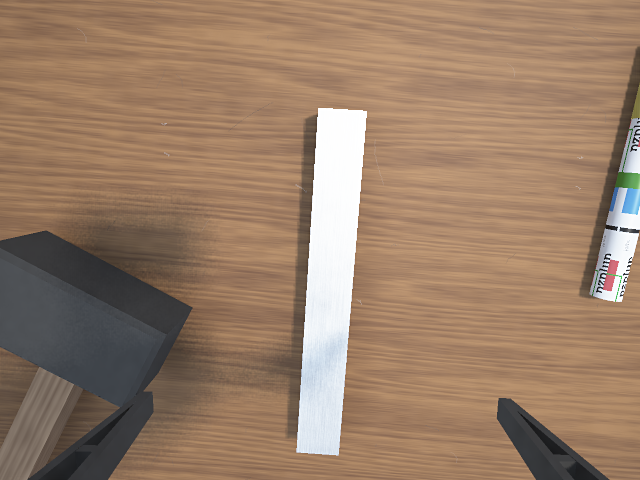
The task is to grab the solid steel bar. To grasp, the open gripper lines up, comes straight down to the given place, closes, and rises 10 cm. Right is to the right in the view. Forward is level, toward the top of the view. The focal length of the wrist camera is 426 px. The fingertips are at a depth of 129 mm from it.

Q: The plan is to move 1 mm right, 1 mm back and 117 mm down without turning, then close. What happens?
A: It's held firmly, and lifts cleanly.
